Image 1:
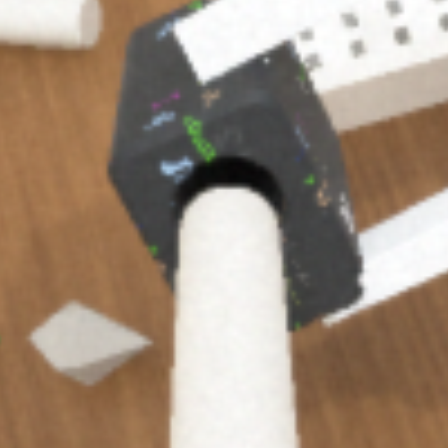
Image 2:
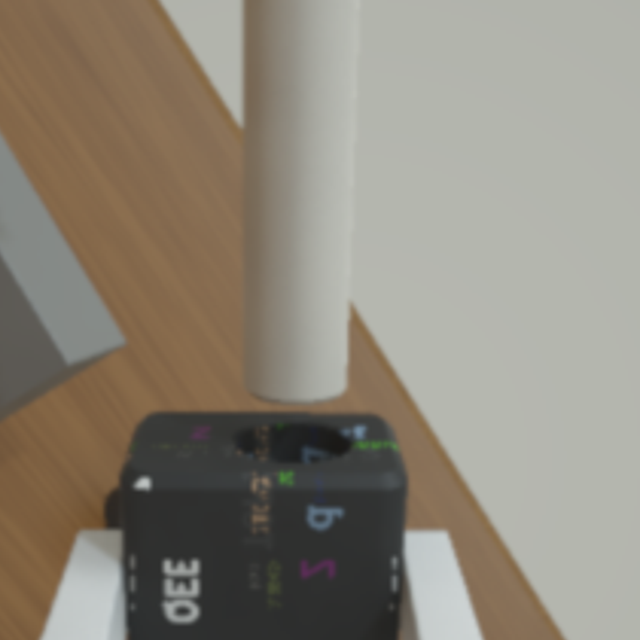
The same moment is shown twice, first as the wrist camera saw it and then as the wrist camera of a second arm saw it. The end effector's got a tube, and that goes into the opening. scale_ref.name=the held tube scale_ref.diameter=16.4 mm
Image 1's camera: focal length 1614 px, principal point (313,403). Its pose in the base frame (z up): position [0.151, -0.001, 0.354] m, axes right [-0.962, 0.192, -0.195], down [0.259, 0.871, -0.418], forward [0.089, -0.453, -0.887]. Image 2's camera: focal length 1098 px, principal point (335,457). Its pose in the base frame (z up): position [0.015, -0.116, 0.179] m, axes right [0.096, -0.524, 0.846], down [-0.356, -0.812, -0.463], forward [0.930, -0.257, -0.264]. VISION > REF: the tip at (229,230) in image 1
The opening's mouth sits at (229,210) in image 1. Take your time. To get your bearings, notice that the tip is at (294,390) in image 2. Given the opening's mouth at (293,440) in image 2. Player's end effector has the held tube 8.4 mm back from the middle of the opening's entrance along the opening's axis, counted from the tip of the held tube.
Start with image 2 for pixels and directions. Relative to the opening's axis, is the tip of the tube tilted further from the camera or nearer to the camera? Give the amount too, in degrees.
0°
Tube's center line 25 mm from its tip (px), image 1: (230,297)
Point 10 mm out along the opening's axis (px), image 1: (229,234)
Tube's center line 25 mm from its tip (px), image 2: (296,232)
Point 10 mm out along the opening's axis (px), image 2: (294,381)
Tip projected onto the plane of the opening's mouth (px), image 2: (293,440)
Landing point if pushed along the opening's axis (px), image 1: (229,210)
